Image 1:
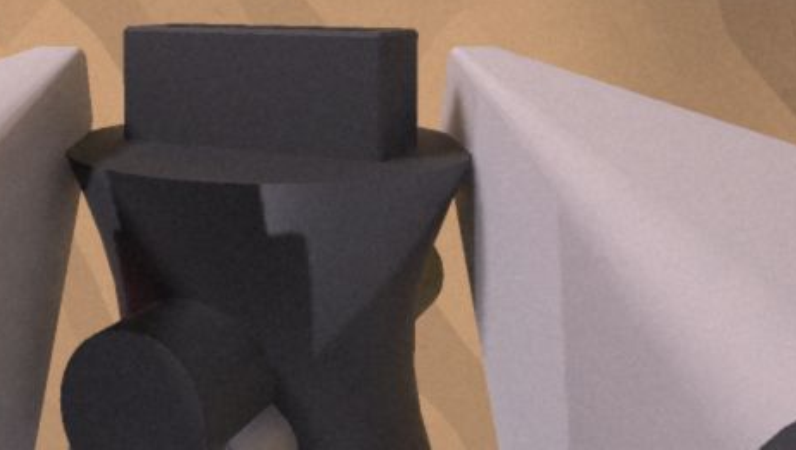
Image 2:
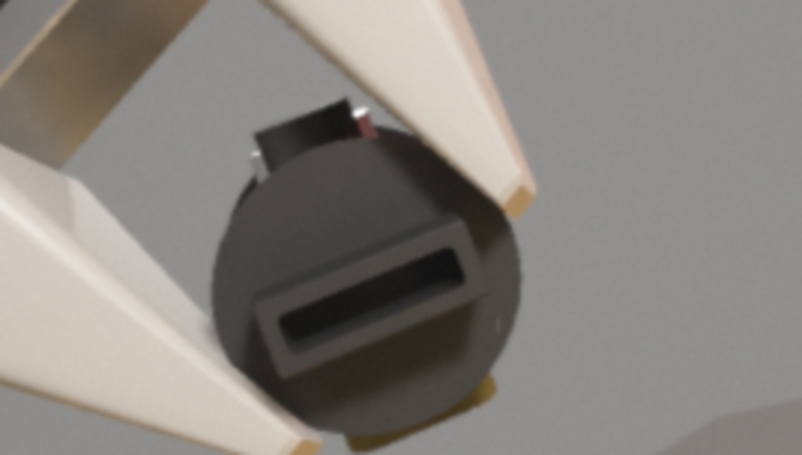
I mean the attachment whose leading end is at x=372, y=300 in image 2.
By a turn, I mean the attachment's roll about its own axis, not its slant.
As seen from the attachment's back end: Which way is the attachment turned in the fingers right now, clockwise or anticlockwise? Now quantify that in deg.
Anticlockwise, 27°
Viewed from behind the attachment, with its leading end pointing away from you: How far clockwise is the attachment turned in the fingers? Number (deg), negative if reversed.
-27
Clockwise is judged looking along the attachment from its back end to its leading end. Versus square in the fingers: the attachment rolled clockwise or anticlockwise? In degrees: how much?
Anticlockwise, 27°
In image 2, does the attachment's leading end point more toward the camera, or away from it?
Toward
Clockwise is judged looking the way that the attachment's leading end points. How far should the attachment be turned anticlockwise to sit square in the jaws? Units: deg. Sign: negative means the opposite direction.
-27
